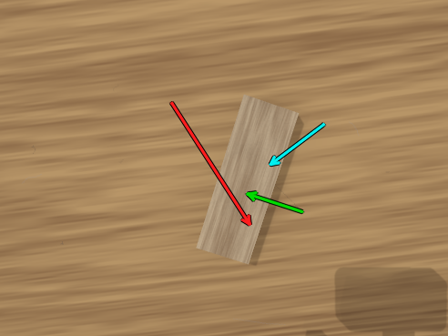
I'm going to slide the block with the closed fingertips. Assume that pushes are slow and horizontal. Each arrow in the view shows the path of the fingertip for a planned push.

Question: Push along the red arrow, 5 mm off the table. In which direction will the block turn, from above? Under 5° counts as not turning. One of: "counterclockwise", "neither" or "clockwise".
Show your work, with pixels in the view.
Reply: The push goes from [171, 103] to [249, 223].
In the view, it goes mostly down.
The center of mass is at [247, 180].
The push's line passes left of the center of mass.
Pushing down, left of the center of mass, turns it counterclockwise.
Answer: counterclockwise
